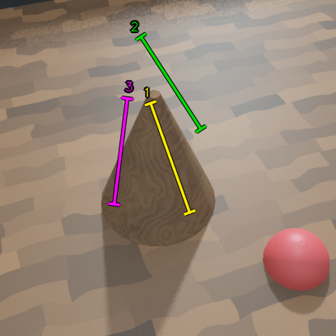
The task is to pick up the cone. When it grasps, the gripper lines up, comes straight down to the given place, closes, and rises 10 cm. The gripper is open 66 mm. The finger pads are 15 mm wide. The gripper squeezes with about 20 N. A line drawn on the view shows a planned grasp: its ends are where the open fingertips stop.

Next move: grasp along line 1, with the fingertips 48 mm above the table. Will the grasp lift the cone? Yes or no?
Yes
